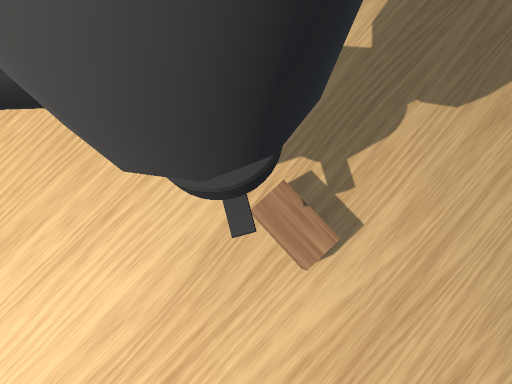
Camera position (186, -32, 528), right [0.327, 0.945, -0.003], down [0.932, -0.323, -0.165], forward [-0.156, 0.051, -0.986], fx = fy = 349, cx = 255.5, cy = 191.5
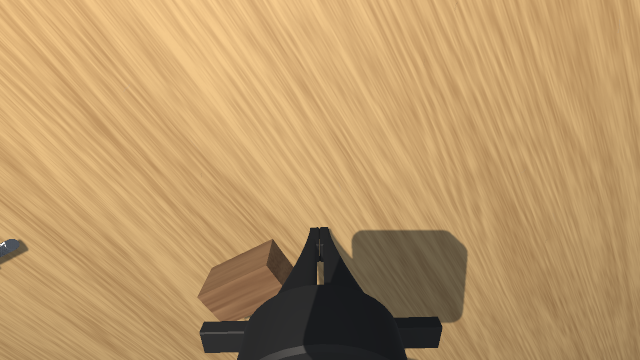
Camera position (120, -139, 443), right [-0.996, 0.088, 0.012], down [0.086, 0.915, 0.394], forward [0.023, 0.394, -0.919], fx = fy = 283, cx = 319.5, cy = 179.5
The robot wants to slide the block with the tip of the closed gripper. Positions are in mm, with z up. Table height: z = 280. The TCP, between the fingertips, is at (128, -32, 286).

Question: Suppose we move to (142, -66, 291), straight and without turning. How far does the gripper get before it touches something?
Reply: All the way
